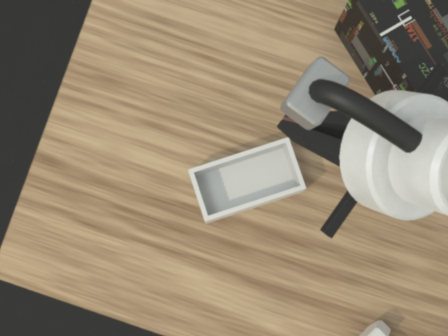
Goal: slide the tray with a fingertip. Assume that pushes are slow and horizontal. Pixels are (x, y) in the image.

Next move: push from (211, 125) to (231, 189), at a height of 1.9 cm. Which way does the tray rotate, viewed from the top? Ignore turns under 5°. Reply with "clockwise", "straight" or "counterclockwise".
counterclockwise
